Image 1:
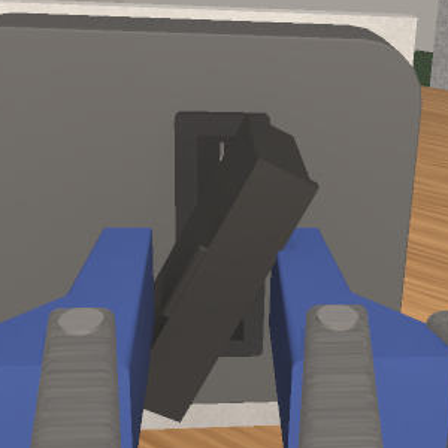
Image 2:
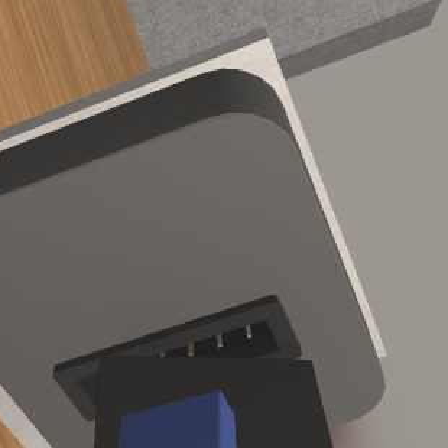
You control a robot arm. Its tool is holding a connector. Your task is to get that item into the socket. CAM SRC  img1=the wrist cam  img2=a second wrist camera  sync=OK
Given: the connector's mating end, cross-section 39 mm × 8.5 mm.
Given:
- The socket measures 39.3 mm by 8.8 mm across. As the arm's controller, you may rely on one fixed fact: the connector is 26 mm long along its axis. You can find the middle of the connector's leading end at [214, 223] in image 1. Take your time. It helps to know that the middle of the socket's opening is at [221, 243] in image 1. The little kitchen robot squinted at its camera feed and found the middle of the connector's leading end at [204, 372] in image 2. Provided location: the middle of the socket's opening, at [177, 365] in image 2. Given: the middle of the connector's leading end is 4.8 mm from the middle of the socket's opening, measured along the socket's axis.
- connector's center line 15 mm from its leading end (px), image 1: [216, 263]
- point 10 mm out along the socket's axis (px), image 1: [221, 268]
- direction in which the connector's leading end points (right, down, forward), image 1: [-0.14, -0.35, 0.93]
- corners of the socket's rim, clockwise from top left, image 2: [75, 380], [265, 319], [280, 350], [95, 407]
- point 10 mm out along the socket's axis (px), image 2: [179, 407]
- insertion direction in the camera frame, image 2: [-0.04, -0.55, 0.84]
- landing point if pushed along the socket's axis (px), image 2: [202, 352]
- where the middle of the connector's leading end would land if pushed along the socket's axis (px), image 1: [214, 212]
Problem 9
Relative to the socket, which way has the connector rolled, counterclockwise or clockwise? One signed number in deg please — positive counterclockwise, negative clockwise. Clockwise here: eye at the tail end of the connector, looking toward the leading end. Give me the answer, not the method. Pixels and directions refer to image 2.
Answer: -27
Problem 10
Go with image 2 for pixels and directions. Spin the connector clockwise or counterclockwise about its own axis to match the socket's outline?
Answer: counterclockwise
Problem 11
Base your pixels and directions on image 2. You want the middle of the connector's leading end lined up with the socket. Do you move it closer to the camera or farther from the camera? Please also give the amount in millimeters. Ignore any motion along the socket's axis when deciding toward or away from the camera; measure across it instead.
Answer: 3 mm farther
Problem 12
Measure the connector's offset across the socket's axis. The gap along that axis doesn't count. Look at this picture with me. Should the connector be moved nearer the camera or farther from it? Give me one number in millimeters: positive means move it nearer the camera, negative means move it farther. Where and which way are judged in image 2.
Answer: -3 mm
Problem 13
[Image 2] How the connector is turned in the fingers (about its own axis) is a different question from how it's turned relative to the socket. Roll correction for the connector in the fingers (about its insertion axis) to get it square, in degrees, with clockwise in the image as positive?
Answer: -27°
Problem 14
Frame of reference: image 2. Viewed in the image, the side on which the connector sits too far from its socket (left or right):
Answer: Right
